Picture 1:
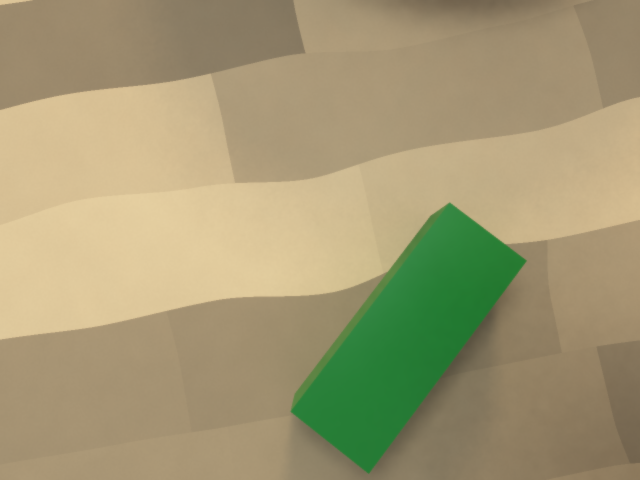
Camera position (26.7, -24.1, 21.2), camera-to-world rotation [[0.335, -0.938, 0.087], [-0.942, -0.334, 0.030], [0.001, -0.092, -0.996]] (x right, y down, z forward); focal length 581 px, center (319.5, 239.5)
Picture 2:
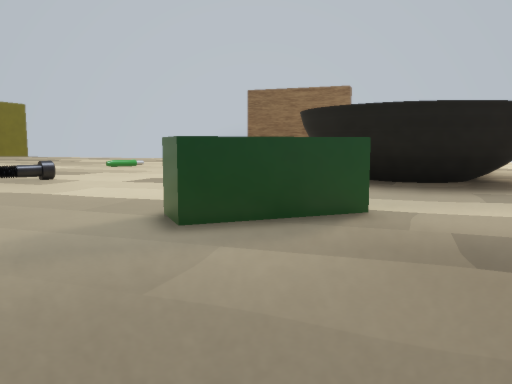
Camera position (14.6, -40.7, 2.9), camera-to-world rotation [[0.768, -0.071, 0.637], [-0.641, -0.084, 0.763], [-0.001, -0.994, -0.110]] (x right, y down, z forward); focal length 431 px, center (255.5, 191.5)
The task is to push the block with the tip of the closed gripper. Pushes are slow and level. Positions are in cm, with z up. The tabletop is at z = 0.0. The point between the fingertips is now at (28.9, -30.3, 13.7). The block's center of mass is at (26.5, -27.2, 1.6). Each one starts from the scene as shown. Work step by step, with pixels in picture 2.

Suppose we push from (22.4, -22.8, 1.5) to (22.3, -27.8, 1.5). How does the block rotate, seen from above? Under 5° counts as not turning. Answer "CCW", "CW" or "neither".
Center of mass: (266, 175)
Path: (130, 177) to (188, 185)
Looking along the push, its line passes 4.2 cm right of the center of mass.
Pushing on the right turns it counterclockwise.
Answer: CCW

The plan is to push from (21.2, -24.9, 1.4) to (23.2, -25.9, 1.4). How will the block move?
Center of mass: (266, 175)
Path: (123, 182) to (182, 181)
Looking along the push, its line passes 0.3 cm right of the center of mass.
That leaves almost no lever to turn it.
Answer: It slides along with almost no turn.
